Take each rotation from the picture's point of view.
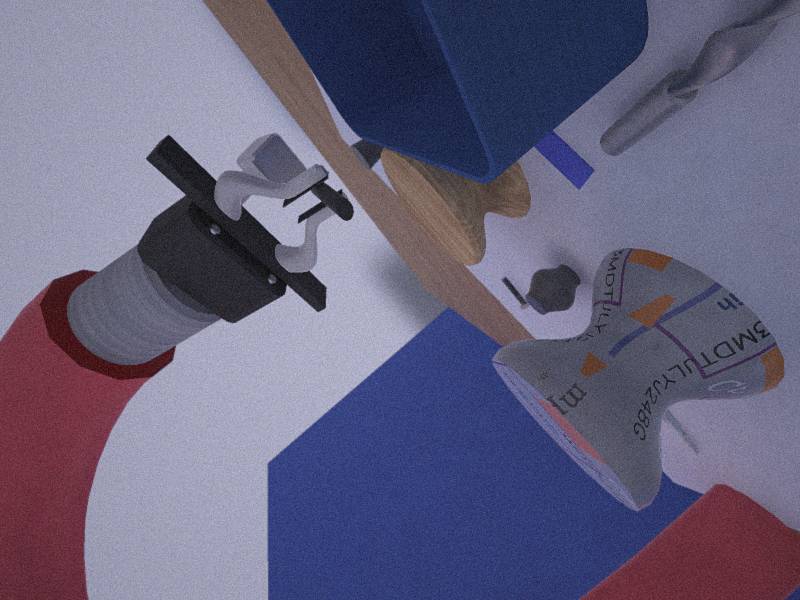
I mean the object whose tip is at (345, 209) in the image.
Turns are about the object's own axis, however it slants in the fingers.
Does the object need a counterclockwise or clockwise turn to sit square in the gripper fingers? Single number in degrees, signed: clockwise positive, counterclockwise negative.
-16
